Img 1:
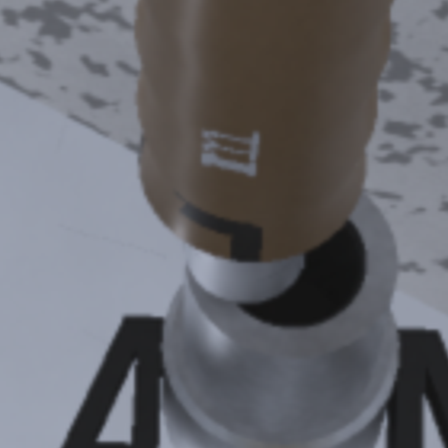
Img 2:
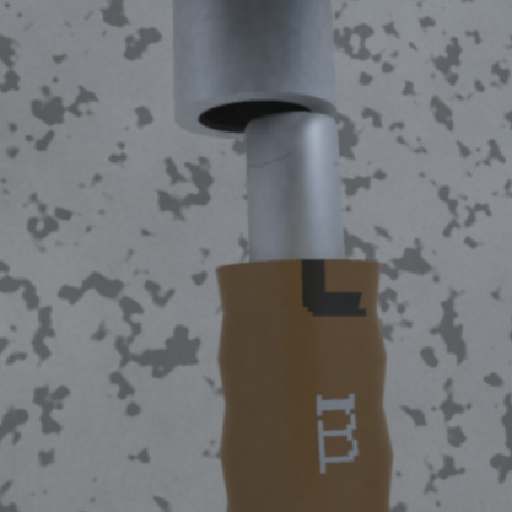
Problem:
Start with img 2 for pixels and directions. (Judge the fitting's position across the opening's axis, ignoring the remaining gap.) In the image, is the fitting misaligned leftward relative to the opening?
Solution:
No
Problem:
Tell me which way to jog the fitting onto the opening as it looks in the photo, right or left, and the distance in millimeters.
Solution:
Left, 3.0 millimeters
